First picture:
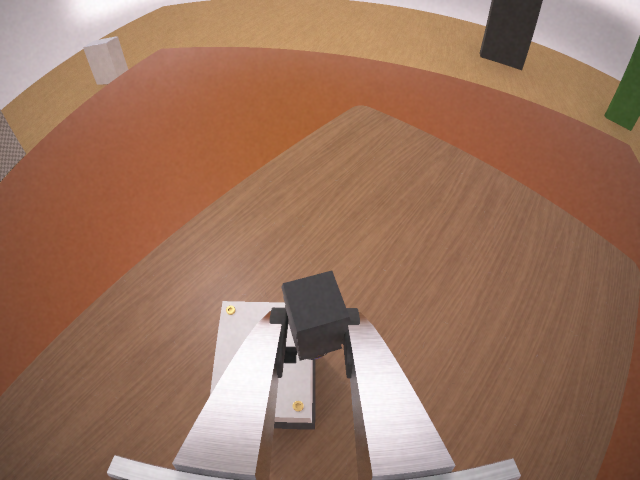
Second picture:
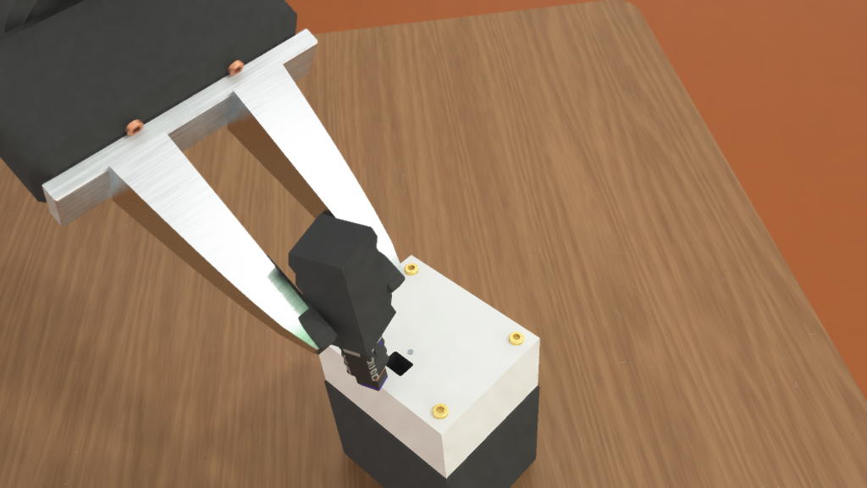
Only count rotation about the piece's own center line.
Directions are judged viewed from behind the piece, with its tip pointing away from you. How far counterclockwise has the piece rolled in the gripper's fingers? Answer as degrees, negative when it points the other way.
17
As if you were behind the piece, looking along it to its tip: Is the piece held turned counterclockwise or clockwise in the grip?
Counterclockwise
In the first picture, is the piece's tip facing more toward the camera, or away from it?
Away
